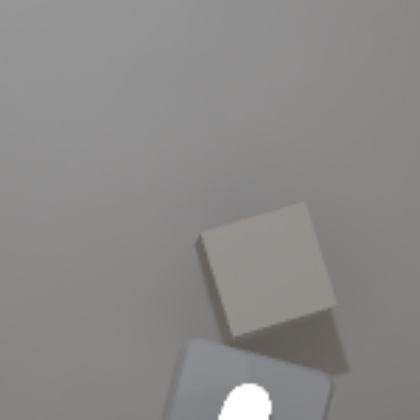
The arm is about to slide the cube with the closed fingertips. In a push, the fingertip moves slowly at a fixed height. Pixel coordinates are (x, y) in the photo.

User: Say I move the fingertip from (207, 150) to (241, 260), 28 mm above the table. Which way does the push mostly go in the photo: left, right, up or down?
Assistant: down

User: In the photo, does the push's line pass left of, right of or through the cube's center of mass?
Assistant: Left of it

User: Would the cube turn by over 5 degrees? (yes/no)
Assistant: yes
